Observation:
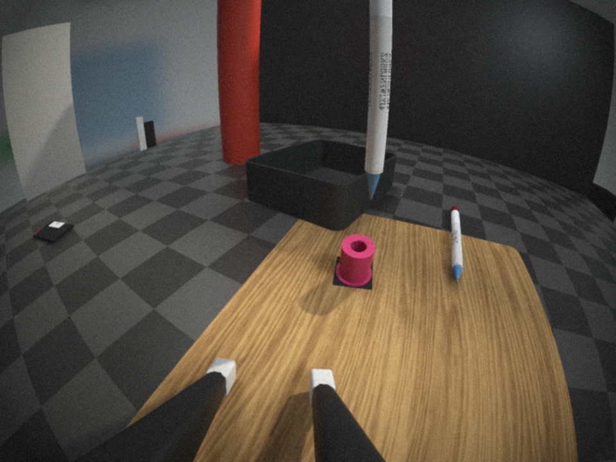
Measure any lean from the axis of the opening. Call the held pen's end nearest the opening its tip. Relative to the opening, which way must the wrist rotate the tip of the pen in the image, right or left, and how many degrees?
Left, 2.3 degrees
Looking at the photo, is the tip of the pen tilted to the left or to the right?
To the right.
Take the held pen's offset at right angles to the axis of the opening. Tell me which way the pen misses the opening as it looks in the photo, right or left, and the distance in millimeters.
Right, 2.6 millimeters
